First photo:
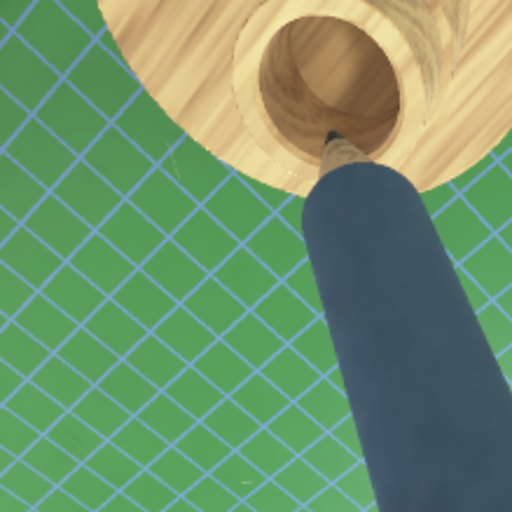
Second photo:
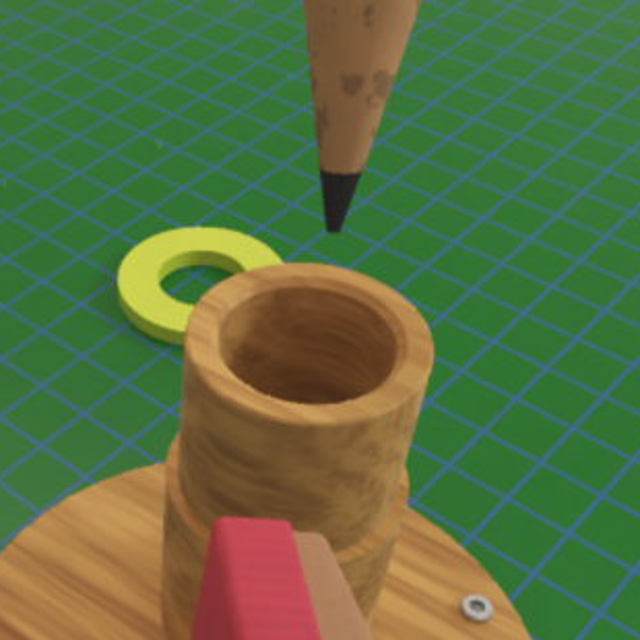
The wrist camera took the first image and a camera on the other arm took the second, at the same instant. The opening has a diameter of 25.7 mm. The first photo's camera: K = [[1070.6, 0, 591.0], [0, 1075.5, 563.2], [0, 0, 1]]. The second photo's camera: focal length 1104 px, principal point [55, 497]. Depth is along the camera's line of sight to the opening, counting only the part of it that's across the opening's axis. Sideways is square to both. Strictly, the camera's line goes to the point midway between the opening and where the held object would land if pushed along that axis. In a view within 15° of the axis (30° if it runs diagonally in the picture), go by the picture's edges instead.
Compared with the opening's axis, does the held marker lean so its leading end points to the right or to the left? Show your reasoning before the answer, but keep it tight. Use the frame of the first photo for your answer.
Leading end at [332, 135]
50 mm back along its center line: [383, 274]
If it were straight, that would be at [263, 259]
The difference has a component of 110.7 px to the right
At about 7.64 px/mm, that's 110.7 / 7.64 = 14.5 mm
Its back end leans asin(14.5 / 50) = 17° that way, so its leading end points to the left
So: left
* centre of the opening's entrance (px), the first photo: [328, 93]
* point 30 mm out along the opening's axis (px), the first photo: [292, 151]
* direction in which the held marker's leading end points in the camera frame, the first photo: [-0.31, -0.66, 0.68]
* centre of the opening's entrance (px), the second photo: [307, 336]
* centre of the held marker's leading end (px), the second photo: [333, 231]
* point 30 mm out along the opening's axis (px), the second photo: [338, 150]
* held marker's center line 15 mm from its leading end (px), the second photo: [347, 116]
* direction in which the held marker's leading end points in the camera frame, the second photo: [0.01, 0.86, 0.51]
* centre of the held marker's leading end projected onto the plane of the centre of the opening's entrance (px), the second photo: [318, 320]
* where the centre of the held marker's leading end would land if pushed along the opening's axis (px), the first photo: [348, 106]
